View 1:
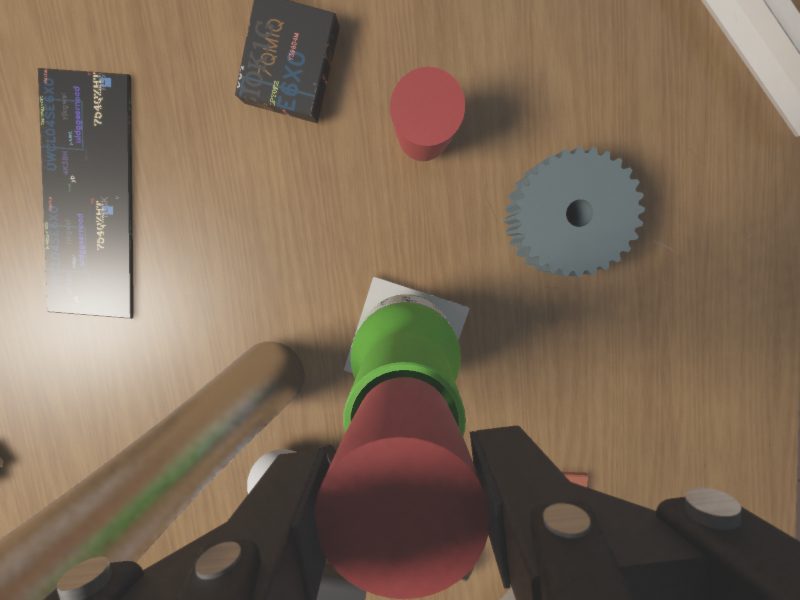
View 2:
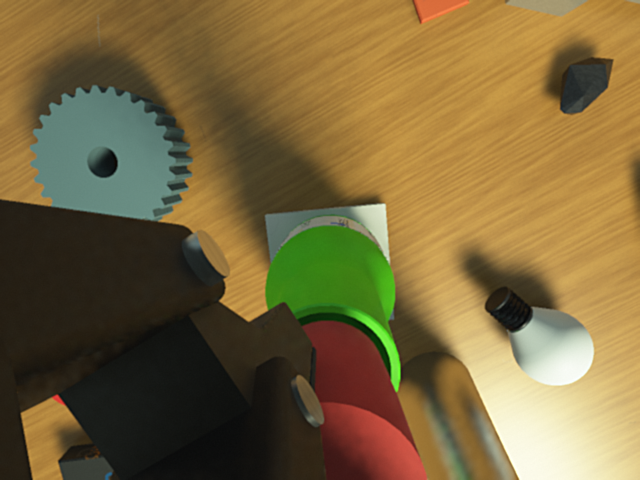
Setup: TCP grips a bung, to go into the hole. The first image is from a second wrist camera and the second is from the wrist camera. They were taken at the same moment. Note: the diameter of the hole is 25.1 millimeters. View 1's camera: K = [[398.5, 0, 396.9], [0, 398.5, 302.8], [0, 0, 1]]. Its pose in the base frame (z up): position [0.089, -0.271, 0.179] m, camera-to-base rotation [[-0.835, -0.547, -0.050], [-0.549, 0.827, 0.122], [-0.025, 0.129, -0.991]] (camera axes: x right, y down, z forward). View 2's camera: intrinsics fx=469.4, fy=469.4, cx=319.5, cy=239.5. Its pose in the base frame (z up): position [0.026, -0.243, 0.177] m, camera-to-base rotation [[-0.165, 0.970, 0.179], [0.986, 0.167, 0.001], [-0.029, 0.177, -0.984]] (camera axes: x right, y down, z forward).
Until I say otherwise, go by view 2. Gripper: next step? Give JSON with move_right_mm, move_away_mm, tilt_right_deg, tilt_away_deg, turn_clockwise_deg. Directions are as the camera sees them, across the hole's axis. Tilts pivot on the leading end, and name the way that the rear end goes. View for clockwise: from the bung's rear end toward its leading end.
{"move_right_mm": 0.0, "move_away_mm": 0.0, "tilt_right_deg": 0, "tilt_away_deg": 0, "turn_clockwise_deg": 0}
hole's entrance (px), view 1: (404, 422)
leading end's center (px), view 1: (404, 422)
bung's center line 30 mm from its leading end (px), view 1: (401, 505)
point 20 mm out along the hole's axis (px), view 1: (403, 469)
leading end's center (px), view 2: (327, 373)
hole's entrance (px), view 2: (327, 373)
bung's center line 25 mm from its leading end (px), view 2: (325, 454)
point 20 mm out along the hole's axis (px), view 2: (325, 432)
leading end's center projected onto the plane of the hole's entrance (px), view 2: (327, 373)
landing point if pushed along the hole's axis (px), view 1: (404, 422)
